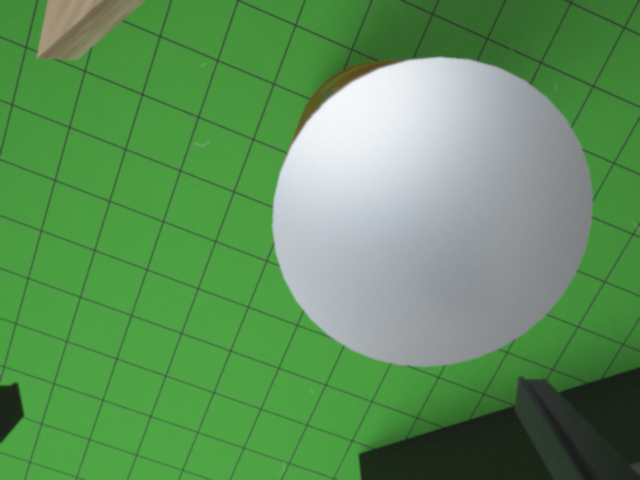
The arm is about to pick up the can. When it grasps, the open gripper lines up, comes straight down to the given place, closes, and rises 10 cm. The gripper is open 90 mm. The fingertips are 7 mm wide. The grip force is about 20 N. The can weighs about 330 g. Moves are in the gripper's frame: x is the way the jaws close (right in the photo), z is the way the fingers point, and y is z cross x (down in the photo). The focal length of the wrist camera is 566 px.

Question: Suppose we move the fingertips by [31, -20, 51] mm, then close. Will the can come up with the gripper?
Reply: Yes

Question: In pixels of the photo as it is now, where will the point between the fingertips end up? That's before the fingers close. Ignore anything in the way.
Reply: [401, 218]

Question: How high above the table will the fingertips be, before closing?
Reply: 94 mm

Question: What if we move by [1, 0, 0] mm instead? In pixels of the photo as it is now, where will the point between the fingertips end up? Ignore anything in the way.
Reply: [276, 395]

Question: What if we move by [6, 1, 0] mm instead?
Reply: [304, 398]
